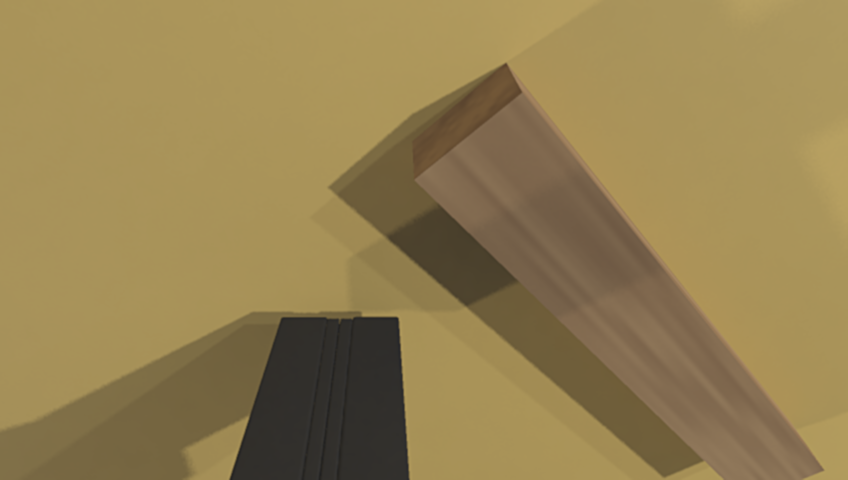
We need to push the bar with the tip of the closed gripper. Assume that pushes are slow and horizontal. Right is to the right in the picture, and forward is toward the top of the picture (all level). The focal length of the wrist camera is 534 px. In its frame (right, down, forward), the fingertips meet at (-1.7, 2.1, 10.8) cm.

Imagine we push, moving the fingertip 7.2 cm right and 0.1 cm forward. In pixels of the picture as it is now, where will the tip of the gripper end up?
(692, 328)

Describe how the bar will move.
It slides, and turns clockwise by about 20° (seen from above).
